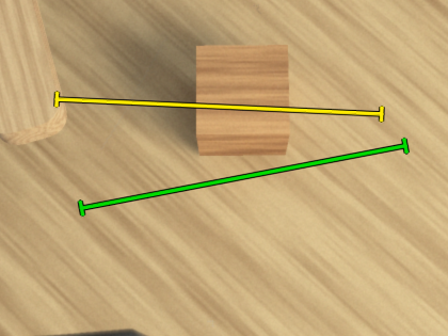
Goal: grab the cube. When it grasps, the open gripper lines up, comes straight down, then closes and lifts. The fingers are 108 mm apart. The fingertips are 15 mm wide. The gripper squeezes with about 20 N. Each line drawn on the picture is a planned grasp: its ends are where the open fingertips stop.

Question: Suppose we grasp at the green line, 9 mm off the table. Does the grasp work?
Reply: No.
